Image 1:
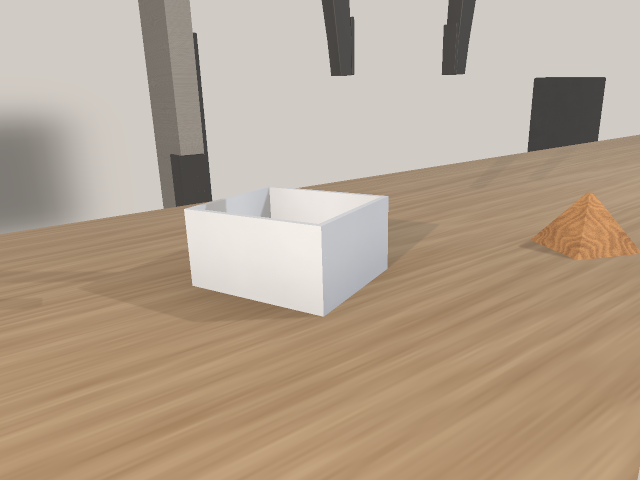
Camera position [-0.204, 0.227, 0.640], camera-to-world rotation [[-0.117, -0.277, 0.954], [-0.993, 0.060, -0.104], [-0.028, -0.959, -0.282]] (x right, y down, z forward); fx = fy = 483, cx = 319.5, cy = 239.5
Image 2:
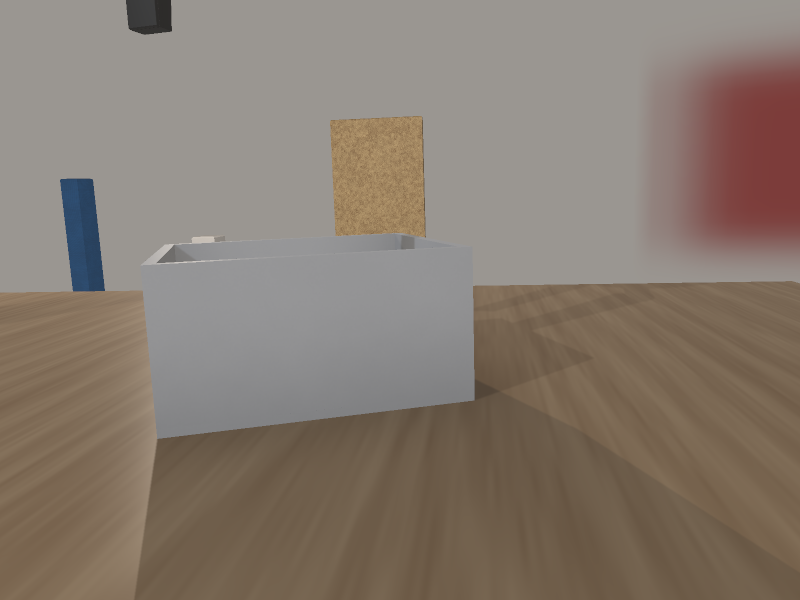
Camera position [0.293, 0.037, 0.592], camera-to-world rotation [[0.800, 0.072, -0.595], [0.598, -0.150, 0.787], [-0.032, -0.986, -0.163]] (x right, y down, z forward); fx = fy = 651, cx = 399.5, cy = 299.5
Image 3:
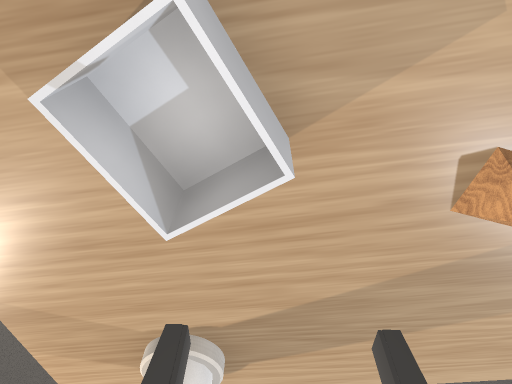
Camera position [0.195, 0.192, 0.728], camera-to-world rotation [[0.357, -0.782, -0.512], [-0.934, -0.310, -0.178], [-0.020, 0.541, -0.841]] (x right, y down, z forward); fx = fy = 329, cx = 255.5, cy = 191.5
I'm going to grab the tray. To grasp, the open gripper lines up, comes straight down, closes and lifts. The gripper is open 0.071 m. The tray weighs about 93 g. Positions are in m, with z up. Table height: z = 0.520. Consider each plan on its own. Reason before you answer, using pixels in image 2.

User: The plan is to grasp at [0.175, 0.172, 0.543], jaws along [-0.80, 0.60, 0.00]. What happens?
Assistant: Open fingertips: [334, 342] and [392, 406]
Their height above the table: 0.023 m
Way in: clear.
The fingers overlap it by 0.030 m from their tips.
Width at the pads: 0.003 m
Once gripped, the pads press on it head-on.
Weight: about 93 g
Center of mass: [305, 329], 0.044 m horizontally from the middle of where it's gripped
The pads can hold that.
Answer: It's held firmly, and lifts cleanly.

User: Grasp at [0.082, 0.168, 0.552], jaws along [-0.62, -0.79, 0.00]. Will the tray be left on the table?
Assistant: Open fingertips: [46, 321] and [255, 305]
Their height above the table: 0.032 m
Way in: clear.
The fingers overlap it by 0.021 m from their tips.
Width at the pads: 0.003 m
Once gripped, the pads press on it head-on.
Weight: about 93 g
Center of mass: [305, 329], 0.050 m horizontally from the middle of where it's gripped
The pads can hold that.
Answer: No.

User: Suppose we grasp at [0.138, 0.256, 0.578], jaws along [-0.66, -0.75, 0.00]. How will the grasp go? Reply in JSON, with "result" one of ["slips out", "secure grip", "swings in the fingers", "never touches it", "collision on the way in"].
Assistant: Open fingertips: [331, 231] and [499, 223]
Their height above the table: 0.058 m
Way in: clear.
Between the pads: nothing. They close 0.004 m short of it.
Answer: {"result": "never touches it"}
